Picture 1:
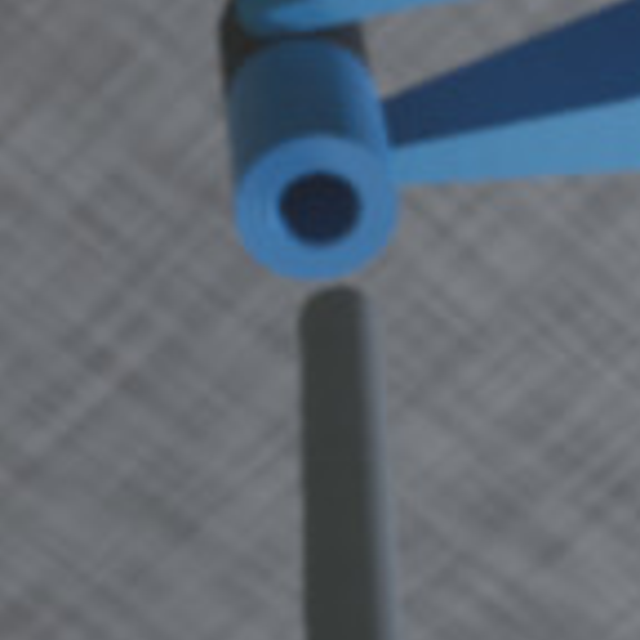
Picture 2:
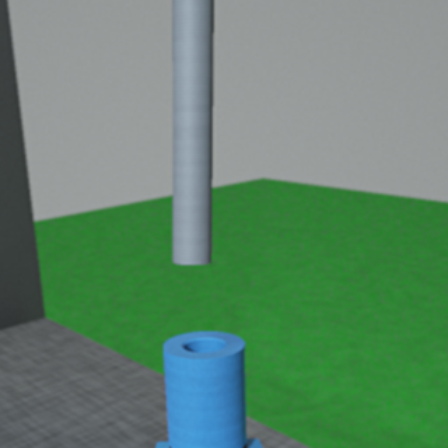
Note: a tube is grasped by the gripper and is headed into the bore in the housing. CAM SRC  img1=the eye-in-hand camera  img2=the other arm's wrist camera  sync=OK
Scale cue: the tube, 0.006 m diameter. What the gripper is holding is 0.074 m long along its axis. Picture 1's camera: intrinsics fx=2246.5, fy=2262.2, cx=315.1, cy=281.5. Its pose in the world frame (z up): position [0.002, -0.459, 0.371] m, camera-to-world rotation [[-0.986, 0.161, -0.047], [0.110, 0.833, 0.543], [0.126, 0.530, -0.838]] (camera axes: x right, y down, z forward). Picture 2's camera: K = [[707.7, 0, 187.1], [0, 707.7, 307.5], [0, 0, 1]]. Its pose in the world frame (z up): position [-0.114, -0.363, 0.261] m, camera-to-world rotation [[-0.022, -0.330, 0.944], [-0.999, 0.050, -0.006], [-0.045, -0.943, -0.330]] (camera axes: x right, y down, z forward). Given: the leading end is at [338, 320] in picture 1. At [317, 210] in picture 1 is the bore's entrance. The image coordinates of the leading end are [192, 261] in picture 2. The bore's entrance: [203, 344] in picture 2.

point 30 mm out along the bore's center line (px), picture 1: [352, 434]
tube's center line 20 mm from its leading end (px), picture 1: [345, 474]
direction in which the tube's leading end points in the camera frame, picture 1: [-0.01, -0.50, 0.86]
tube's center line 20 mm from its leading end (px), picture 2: [192, 129]
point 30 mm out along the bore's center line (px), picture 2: [196, 156]
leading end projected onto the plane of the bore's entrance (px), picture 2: [196, 345]
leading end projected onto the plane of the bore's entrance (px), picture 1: [323, 223]

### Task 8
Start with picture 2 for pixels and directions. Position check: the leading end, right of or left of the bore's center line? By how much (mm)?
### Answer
1 mm left

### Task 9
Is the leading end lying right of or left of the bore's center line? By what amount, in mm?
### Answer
1 mm left

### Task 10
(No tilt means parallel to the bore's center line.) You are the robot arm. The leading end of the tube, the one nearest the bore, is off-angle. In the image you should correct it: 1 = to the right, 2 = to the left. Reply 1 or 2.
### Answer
1

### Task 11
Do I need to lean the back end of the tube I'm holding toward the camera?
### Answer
Yes.
